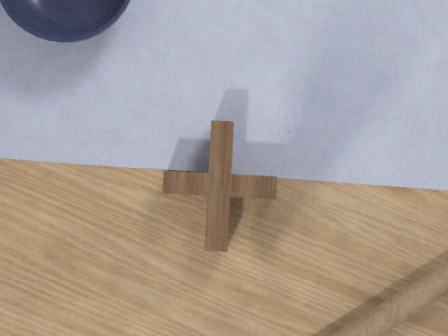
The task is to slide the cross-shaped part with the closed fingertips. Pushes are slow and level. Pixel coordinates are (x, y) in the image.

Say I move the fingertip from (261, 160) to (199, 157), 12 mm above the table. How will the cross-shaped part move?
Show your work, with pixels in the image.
In the image, it goes mostly left.
The center of mass is at (219, 185).
The push's line passes above the center of mass.
Pushing left, above the center of mass, turns it counterclockwise.
Answer: It slides, and turns counterclockwise by about 35° (seen from above).
